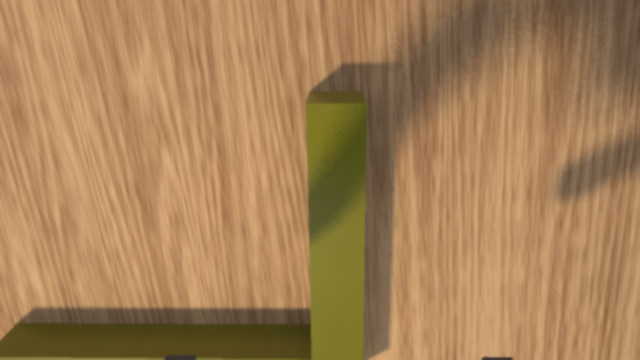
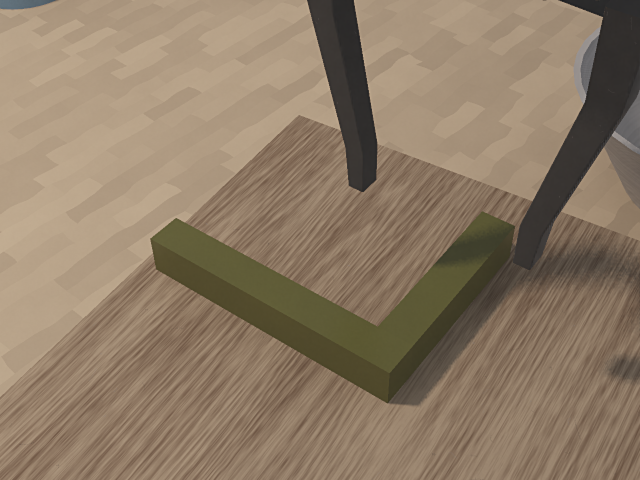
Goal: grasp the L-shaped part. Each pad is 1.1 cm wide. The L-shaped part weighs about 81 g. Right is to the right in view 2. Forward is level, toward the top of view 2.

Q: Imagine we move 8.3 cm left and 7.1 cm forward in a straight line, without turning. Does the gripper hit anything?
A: No
